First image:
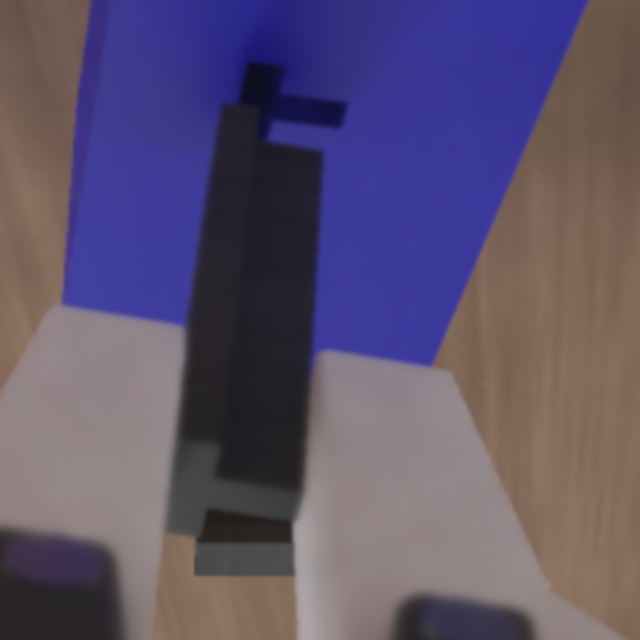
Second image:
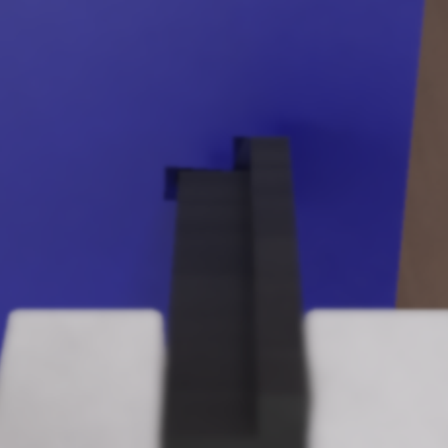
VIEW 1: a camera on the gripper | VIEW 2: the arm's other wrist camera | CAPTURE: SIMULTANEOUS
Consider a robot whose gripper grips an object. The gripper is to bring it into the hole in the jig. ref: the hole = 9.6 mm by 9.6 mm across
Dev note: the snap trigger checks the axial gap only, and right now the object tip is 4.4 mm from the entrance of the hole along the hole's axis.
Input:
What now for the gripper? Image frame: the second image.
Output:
Tilt the object's rear end 8° left and 4° closer to the camera, pivoting on its tip. Move the object 1.4 mm left and 2.2 mm farther from the camera. Then slide it straight in.
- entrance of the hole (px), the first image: [291, 109]
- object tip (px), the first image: [267, 154]
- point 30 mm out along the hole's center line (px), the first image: [310, 378]
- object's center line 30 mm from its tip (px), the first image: [241, 401]
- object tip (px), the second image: [233, 187]
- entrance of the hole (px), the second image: [216, 186]
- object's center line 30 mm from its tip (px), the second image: [233, 377]
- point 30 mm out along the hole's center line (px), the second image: [163, 324]
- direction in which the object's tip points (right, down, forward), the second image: [0.00, -0.57, 0.82]
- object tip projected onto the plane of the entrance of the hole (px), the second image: [239, 171]
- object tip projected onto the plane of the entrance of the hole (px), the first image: [265, 120]

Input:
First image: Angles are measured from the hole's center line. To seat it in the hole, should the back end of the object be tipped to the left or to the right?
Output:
right

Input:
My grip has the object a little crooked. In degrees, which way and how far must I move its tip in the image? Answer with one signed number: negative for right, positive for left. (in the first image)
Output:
5°

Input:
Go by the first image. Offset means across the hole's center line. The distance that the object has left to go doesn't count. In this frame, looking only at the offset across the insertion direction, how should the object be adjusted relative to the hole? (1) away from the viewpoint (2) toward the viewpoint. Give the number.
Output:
2

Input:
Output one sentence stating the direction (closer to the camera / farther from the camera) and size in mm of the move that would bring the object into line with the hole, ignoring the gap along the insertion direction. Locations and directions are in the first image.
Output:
Move it 1.1 mm closer to the camera.
